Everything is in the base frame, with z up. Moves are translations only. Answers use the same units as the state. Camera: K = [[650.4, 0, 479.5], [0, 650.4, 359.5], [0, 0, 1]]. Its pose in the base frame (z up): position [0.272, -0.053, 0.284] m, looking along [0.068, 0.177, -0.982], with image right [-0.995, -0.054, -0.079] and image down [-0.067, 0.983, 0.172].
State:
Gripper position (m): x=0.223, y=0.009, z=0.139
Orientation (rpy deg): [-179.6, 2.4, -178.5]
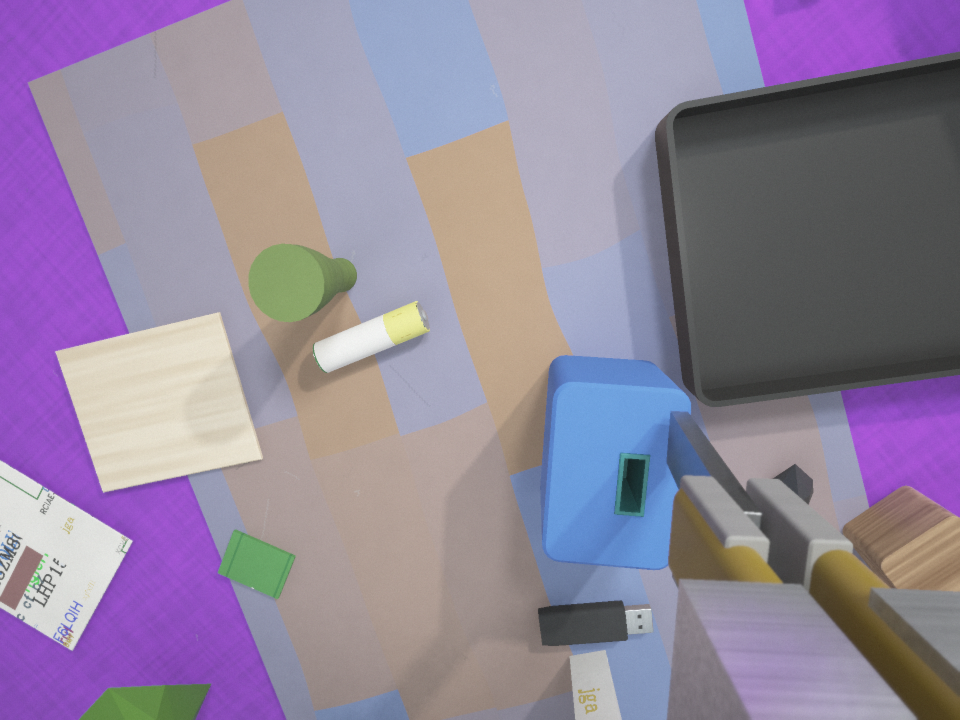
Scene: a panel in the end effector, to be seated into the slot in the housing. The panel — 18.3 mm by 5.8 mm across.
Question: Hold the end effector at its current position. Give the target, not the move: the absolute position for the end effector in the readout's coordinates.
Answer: x=0.223, y=0.009, z=0.139

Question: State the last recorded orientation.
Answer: [-179.6, 2.4, -178.5]
